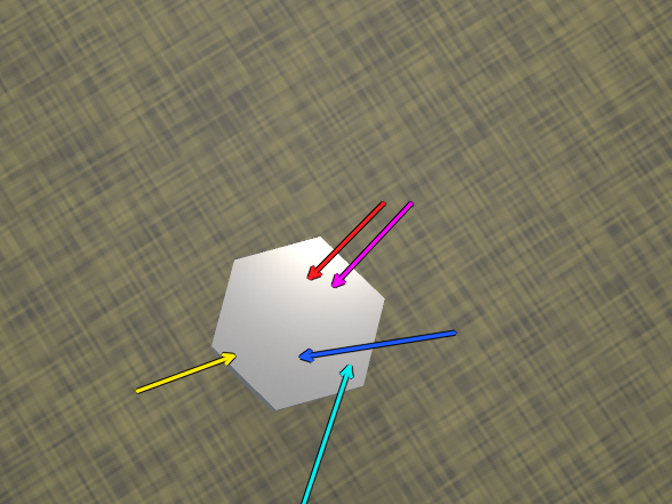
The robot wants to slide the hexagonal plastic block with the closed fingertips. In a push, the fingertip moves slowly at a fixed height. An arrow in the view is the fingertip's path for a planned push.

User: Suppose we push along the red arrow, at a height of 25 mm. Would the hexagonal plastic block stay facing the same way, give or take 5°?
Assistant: No
